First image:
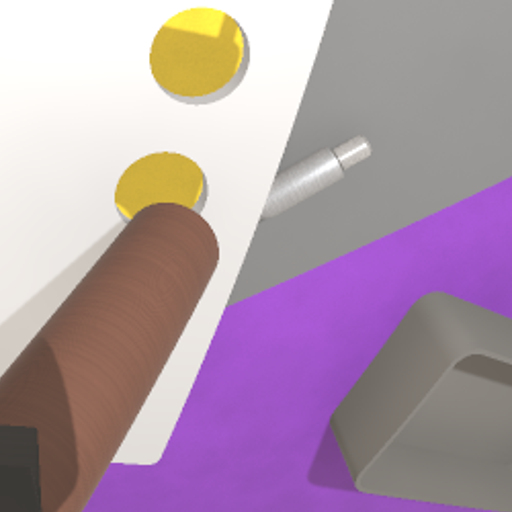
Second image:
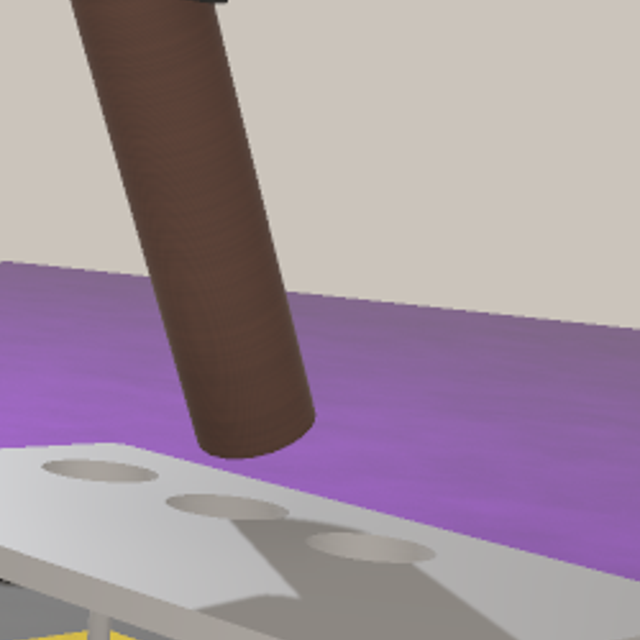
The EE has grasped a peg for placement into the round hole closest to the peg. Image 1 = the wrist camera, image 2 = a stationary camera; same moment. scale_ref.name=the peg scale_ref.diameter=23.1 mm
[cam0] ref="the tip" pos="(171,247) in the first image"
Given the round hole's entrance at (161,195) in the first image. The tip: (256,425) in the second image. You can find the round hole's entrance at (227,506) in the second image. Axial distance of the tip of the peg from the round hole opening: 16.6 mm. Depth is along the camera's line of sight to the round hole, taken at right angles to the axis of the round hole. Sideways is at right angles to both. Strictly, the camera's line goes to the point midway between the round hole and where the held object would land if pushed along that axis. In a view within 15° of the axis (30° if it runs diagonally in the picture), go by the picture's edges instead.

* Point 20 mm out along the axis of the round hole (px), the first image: (178,237)
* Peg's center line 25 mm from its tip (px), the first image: (136,300)
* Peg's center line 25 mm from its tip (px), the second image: (225,310)
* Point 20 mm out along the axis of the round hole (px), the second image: (237,403)
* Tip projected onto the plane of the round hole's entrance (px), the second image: (247,511)
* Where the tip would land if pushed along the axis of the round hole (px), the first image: (158,212)
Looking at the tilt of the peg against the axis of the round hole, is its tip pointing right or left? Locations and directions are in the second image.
Right
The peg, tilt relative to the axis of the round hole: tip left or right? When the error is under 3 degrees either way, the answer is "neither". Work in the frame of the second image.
Right
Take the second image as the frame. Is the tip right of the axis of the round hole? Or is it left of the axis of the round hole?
Right
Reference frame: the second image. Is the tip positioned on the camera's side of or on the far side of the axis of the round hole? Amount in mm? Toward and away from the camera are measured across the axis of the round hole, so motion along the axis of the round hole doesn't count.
3.0 mm to the camera's side
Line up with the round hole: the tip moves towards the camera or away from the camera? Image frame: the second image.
Away
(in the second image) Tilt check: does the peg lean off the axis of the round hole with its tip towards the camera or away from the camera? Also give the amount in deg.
23 degrees away
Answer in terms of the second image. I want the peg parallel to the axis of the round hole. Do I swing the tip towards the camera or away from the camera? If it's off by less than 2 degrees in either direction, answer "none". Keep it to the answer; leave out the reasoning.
Towards
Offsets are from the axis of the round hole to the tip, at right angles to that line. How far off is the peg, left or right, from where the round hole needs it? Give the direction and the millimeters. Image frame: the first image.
2.2 mm left
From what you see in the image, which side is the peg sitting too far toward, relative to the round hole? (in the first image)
The left
